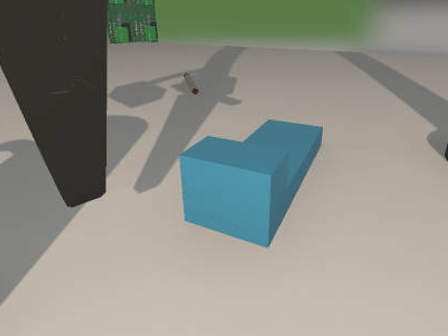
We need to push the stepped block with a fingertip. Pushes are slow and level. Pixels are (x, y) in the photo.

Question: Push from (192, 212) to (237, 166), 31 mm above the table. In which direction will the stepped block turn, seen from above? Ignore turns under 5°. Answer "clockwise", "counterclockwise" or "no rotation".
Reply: no rotation
